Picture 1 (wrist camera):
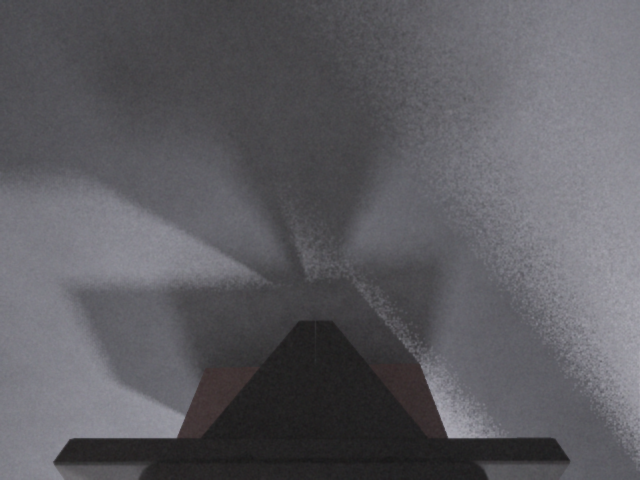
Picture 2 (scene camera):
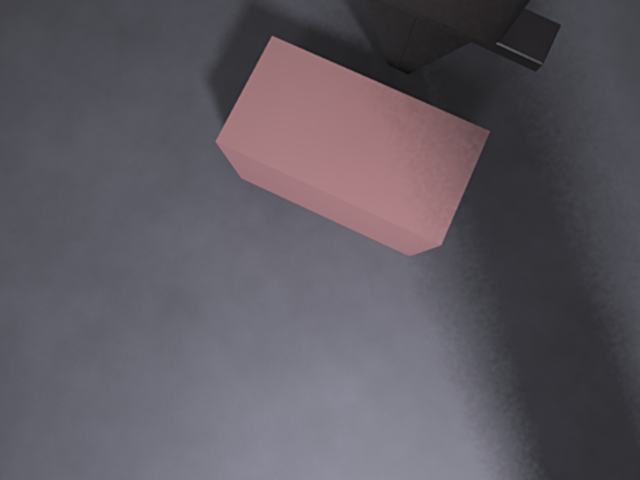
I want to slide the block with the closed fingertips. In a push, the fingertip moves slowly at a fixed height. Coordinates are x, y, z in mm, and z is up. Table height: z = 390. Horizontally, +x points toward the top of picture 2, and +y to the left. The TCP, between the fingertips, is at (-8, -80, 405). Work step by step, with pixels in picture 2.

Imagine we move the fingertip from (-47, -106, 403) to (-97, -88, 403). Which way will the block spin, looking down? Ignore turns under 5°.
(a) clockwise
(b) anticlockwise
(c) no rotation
Center of mass: (348, 158)
Path: (443, 128) to (417, 210)
Looking along the push, its line passes 48 mm left of the center of mass.
Pushing on the left turns it clockwise.
Answer: a
